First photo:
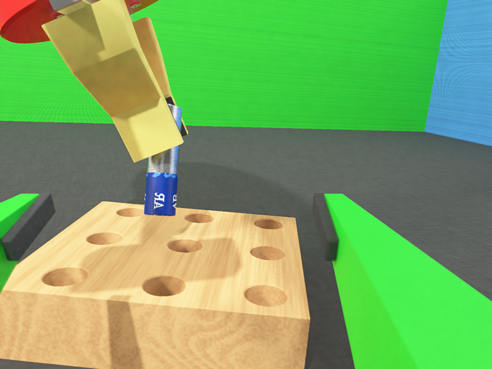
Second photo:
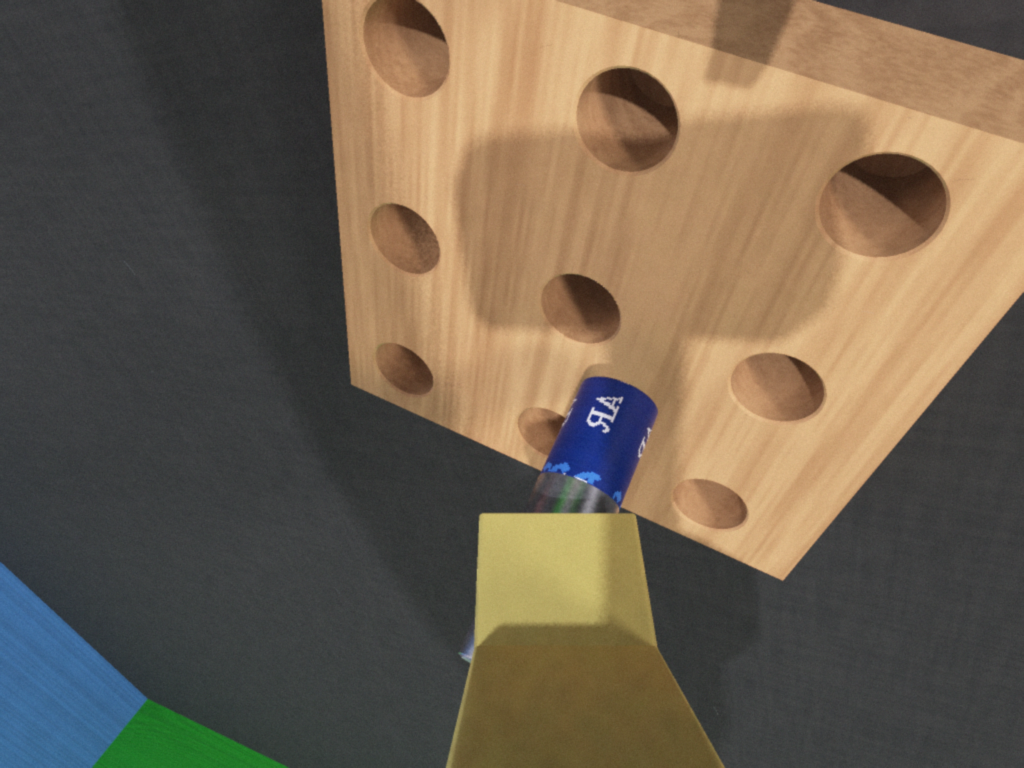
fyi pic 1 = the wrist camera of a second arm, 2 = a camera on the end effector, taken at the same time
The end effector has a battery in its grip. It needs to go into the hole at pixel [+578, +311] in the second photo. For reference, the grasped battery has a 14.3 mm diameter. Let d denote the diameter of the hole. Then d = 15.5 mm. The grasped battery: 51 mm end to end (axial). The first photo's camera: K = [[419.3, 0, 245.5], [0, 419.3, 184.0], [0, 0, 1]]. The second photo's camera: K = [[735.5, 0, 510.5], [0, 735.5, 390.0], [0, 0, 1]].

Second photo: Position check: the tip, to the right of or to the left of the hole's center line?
Right

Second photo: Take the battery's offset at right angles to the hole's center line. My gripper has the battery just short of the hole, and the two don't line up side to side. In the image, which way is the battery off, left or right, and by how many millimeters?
Right, 14.0 mm

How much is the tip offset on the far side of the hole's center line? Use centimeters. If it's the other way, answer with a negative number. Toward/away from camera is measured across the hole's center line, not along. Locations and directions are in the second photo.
+0.29

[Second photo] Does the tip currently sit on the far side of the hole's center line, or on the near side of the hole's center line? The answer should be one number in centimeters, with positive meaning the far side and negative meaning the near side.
+0.29

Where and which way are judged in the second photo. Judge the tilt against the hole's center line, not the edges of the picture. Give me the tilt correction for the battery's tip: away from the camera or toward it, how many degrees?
Away from the camera, 17°

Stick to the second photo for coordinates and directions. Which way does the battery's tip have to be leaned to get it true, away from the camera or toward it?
Away
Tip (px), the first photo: [159, 215]
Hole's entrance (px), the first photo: [185, 244]
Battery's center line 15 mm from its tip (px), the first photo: [161, 182]
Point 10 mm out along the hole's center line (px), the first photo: [186, 224]
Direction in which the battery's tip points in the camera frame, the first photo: [-0.05, 1.00, -0.05]
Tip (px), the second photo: [619, 397]
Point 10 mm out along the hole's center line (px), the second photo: [557, 344]
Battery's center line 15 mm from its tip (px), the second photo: [587, 472]
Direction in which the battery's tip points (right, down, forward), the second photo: [0.41, -0.83, 0.38]
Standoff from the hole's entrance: 1.11 cm
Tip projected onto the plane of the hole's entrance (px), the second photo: [639, 358]
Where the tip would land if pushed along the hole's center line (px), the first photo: [159, 237]

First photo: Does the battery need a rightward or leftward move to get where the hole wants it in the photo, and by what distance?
Rightward, 11.8 mm

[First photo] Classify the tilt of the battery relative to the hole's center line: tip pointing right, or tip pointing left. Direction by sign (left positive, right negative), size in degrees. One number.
+2
